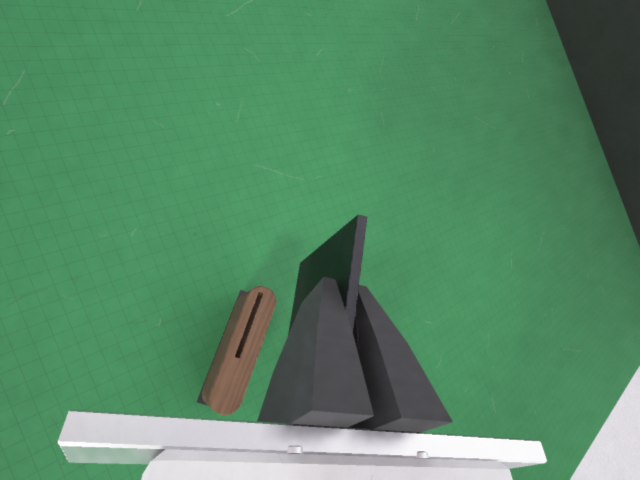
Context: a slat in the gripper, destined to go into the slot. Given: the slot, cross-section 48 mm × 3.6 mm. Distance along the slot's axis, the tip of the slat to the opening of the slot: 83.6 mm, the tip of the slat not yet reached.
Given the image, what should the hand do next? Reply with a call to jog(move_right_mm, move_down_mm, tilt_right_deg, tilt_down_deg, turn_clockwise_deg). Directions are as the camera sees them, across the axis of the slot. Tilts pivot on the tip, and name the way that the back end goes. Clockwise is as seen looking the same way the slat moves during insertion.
jog(-5.0, 3.0, 9, -4, 10)

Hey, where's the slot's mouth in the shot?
(249, 323)

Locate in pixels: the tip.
(295, 307)

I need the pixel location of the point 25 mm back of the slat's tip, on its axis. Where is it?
(305, 305)

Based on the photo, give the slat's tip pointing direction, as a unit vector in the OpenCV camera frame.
[-0.25, 0.20, 0.95]

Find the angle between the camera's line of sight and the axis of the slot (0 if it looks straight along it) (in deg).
13

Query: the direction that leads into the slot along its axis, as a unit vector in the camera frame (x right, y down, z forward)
[-0.40, 0.25, 0.88]

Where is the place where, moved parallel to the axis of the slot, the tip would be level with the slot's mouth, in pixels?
(256, 319)

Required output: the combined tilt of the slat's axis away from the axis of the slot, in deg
10
